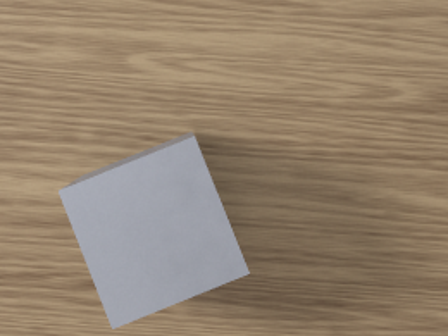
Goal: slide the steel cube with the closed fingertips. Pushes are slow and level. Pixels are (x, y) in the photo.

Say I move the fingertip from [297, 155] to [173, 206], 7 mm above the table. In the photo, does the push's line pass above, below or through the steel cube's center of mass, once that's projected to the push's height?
Through it

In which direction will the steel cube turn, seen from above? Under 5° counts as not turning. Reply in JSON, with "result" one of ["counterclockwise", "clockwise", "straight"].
{"result": "straight"}
